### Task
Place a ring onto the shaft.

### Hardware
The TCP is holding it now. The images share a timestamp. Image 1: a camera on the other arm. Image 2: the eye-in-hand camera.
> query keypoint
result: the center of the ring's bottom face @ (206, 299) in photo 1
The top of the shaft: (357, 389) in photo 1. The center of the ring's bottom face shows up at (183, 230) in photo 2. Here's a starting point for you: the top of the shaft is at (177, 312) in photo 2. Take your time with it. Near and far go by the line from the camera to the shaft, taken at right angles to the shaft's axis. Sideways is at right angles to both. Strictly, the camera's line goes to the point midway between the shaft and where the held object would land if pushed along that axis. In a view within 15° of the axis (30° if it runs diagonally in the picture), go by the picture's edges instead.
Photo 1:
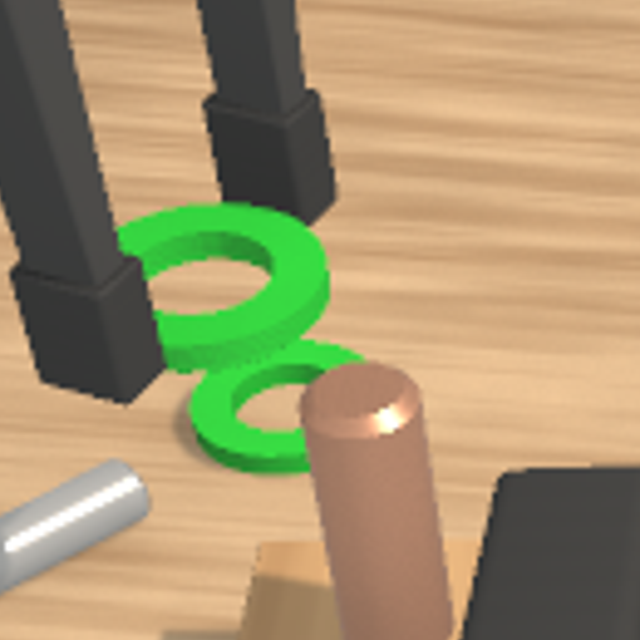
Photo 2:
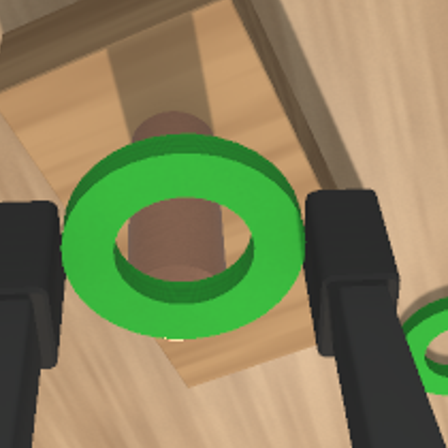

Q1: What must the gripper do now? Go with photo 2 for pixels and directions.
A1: Shift the ring 1 mm to the left and 23 mm away from the viewer. Then slide it straight on.
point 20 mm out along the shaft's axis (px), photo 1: (337, 269)
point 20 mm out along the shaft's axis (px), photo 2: (180, 410)
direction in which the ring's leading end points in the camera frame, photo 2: [-0.05, -0.62, 0.78]
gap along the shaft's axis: 8 mm
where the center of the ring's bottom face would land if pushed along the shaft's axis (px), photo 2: (181, 197)
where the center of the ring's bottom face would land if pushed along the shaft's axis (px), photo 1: (216, 344)

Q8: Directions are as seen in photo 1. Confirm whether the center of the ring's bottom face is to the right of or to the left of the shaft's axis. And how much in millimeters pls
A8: 17 mm left

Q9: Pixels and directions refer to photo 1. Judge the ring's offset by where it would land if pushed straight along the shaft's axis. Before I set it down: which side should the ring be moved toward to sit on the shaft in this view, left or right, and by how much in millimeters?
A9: Right, 17 millimeters

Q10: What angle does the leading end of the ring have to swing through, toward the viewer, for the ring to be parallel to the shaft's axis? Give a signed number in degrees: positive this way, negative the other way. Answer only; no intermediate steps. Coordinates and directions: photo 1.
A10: 0

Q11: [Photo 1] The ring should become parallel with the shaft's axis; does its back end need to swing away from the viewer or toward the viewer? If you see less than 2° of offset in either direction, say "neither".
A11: neither
